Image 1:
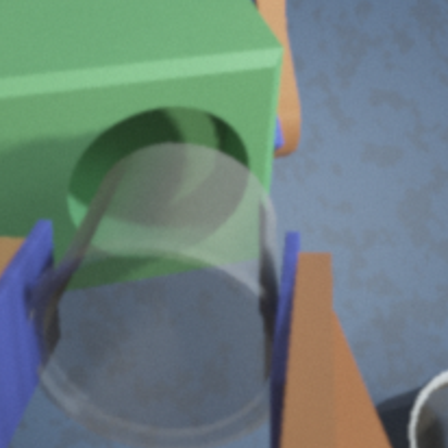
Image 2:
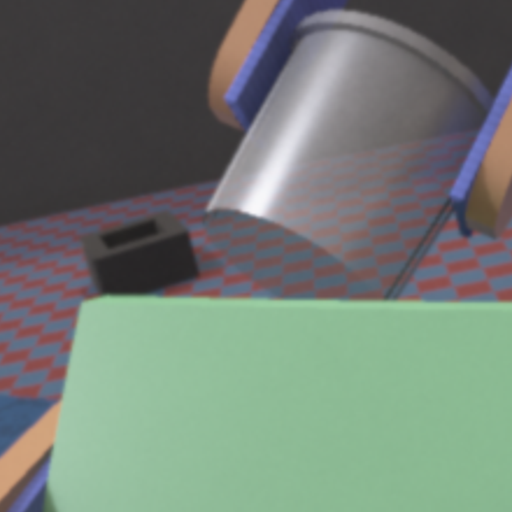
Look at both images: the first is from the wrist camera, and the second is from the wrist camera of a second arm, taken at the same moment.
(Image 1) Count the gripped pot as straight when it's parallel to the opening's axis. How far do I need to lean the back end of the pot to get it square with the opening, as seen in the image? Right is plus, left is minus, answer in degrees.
21°
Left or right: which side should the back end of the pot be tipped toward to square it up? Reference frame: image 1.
Right
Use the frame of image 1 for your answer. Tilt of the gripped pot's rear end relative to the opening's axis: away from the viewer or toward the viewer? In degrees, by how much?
13° toward
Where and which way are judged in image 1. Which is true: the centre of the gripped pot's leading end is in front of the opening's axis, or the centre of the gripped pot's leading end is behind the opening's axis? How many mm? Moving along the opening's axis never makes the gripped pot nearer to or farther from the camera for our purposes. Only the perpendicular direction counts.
3.3 mm in front
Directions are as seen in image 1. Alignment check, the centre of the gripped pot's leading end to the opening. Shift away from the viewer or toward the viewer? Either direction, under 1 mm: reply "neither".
away
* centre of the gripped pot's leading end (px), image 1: (184, 222)
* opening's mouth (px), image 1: (160, 186)
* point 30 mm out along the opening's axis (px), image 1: (218, 316)
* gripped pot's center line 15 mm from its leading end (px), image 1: (170, 285)
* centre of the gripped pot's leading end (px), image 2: (292, 271)
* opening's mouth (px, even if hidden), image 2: (286, 377)
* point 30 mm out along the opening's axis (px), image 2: (308, 181)
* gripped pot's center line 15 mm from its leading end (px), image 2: (346, 179)
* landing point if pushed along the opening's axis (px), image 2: (281, 364)
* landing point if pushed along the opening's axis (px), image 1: (160, 168)
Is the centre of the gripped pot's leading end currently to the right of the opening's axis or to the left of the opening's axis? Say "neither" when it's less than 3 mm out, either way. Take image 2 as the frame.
neither
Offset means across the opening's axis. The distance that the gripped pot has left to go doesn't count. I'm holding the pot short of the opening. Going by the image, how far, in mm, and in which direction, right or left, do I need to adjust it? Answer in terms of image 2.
0.7 mm, right
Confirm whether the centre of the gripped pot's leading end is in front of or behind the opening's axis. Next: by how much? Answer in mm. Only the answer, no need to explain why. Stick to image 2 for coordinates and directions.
3.4 mm in front
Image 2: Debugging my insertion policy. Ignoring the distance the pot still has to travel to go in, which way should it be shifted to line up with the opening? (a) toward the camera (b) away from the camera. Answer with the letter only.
b
